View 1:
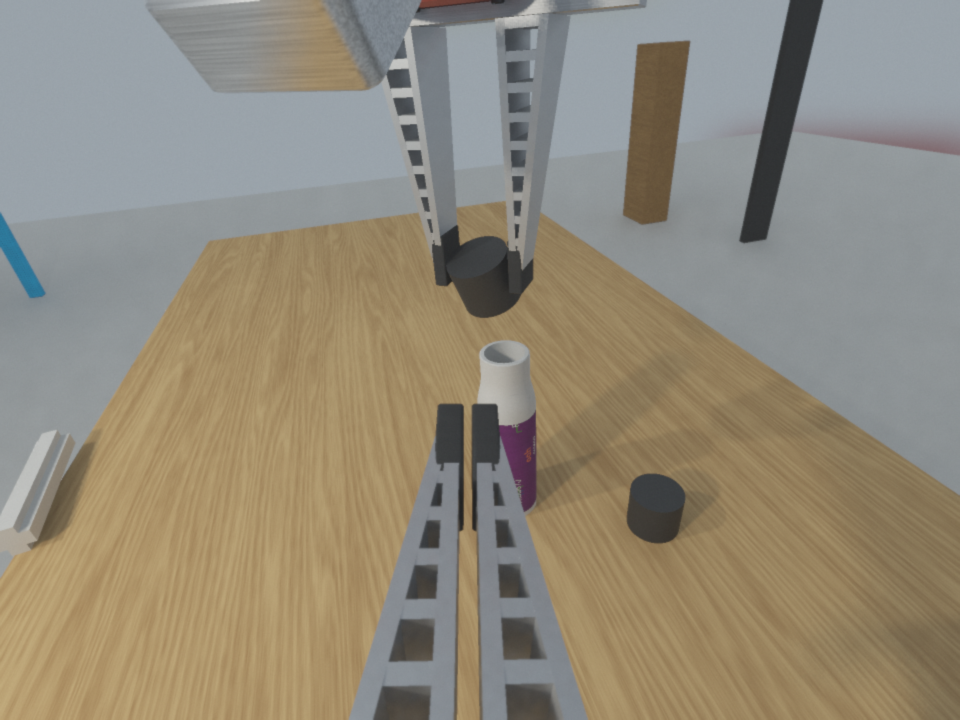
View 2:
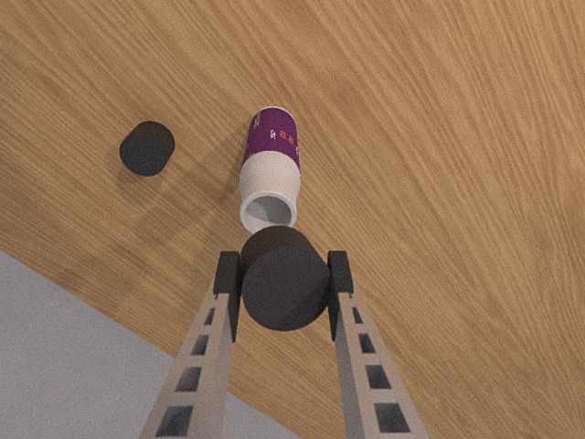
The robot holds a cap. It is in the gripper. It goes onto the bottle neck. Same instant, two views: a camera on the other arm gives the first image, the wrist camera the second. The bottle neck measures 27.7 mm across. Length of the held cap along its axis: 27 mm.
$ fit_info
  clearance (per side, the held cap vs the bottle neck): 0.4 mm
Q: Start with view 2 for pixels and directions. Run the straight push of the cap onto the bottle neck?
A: Not yet. Swing the cap's tail end 8 deg to the left and 21 deg further from the camera, pivoting on its leading end. Shift the cap 4.9 mm to the left. Then guide it straight on.
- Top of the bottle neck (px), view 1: (504, 352)
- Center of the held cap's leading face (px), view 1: (493, 296)
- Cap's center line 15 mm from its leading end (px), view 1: (484, 275)
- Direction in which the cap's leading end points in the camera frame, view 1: [0.33, 0.63, 0.70]
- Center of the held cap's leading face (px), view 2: (277, 261)
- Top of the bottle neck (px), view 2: (268, 216)
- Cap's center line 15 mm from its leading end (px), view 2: (282, 276)
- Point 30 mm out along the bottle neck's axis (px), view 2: (265, 257)
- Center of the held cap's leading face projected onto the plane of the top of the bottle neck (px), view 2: (278, 216)
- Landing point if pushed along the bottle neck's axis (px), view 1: (496, 350)
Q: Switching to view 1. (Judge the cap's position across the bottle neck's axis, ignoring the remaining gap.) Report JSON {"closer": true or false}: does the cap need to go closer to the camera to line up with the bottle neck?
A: {"closer": true}
